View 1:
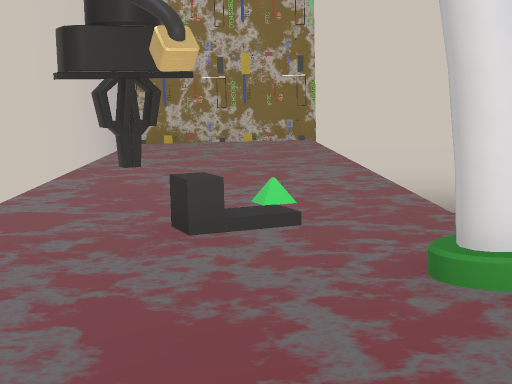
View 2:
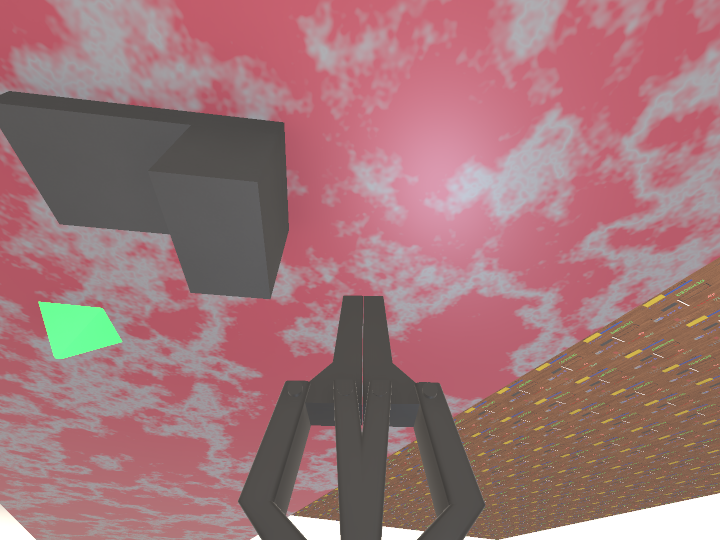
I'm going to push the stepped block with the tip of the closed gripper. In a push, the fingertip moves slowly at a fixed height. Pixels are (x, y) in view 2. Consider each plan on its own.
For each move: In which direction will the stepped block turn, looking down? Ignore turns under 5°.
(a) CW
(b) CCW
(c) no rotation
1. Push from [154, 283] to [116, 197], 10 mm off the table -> a
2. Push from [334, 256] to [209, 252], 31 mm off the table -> a
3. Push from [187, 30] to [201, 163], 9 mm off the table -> c
